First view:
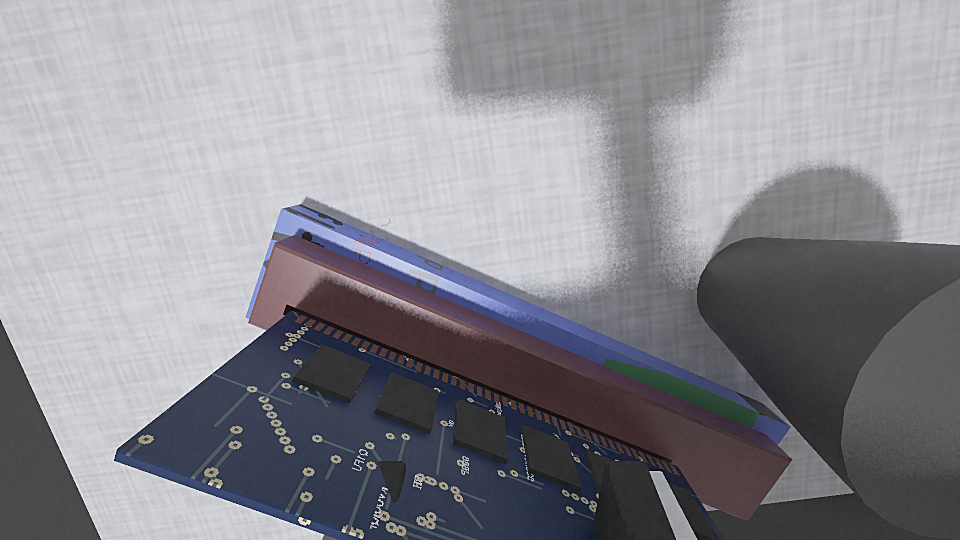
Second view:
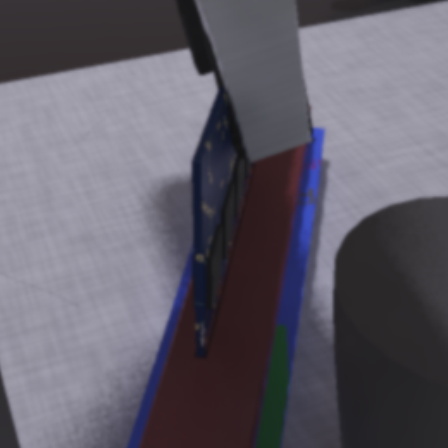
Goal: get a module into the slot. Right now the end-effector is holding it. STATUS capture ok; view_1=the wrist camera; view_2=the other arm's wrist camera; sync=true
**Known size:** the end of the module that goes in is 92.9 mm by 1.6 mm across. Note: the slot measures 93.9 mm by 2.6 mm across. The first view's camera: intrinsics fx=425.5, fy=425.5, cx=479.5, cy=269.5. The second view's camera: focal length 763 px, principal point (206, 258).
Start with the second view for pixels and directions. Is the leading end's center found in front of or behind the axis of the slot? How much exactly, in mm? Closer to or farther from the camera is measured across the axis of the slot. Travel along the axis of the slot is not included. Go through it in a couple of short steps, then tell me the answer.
The second view: leading end at (238, 210), slot at (238, 211)
The first view: leading end at (492, 394), slot at (486, 390)
Let g be the gap along the axis, d the offset away from the second view's camera, and s the offset to the right in the second view
s ≈ 0.1 mm
In the second view it looks 0.1 mm out along the axis: 0.79 g + 0.61 d = 0.1
In the first view it looks 1.3 mm across the axis (right is positive): -0.95 d + 0.3 s = 1.3
Solving: g = 1.2 mm, d = -1.3 mm
Answer: In front, 1.3 mm

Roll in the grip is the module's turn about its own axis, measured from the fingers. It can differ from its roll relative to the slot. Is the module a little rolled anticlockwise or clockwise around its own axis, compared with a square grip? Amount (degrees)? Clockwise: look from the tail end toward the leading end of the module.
Clockwise, 24 degrees

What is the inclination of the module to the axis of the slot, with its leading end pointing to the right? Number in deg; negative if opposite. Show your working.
Leading end at (238, 210)
10 mm back along its center line: (239, 175)
If it were straight, that would be at (239, 175)
The difference has a component of 0.1 px to the left
At about 4.43 px/mm, that's 0.1 / 4.43 = 0.0 mm
Its tail end leans asin(0.0 / 10) = 0° that way
Answer: 0

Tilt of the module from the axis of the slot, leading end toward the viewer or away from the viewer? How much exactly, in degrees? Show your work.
Leading end at (238, 210)
10 mm back along its center line: (239, 175)
If it were straight, that would be at (239, 175)
The difference has a component of 0.0 px away from the viewer
At about 2.53 px/mm, that's 0.0 / 2.53 = 0.0 mm
Its tail end leans asin(0.0 / 10) = 0° that way
Answer: 0 degrees
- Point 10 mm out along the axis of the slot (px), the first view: (487, 417)
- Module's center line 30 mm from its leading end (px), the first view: (498, 500)
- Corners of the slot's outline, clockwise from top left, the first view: (293, 306), (667, 458), (661, 466), (289, 317)
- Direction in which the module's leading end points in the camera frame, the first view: [0.00, -0.25, 0.97]
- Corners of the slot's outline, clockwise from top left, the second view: (259, 114), (268, 115), (208, 353), (195, 351)
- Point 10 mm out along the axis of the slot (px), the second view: (239, 176)
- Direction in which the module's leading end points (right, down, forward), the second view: [0.01, 0.76, 0.65]
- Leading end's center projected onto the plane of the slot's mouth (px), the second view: (238, 214)
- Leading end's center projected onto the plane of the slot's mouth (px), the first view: (492, 392)
